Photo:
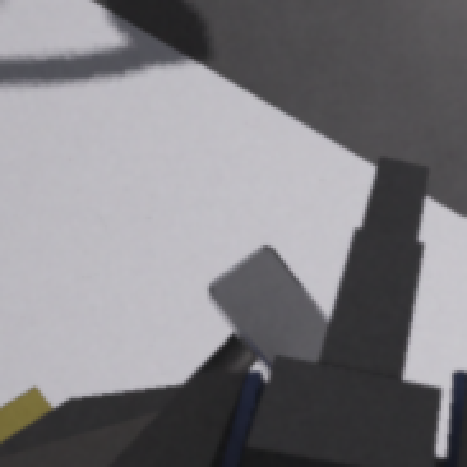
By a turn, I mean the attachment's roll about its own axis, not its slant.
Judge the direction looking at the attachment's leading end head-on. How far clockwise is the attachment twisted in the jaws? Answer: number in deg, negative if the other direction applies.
-16

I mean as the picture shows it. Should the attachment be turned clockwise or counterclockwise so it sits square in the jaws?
Counterclockwise

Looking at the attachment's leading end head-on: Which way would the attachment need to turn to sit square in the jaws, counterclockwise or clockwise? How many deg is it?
16° clockwise
